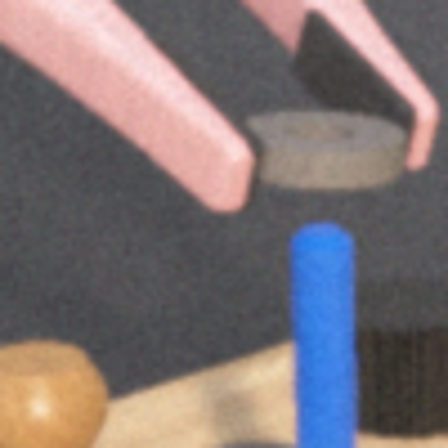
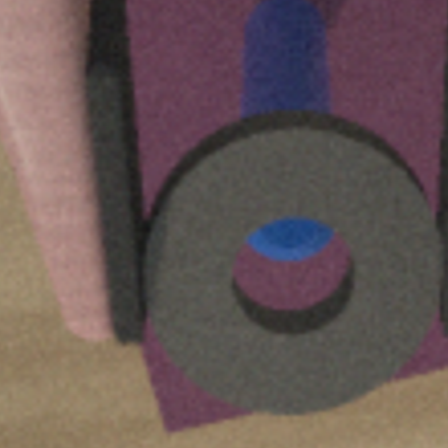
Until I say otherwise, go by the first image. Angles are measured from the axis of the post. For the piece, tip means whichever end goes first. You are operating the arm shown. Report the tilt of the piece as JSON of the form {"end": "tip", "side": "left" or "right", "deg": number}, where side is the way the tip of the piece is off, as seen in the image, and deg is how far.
{"end": "tip", "side": "left", "deg": 3}

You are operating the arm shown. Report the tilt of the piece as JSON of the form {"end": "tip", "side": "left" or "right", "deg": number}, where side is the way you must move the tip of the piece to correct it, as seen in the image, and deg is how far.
{"end": "tip", "side": "right", "deg": 3}

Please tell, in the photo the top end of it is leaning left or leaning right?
right
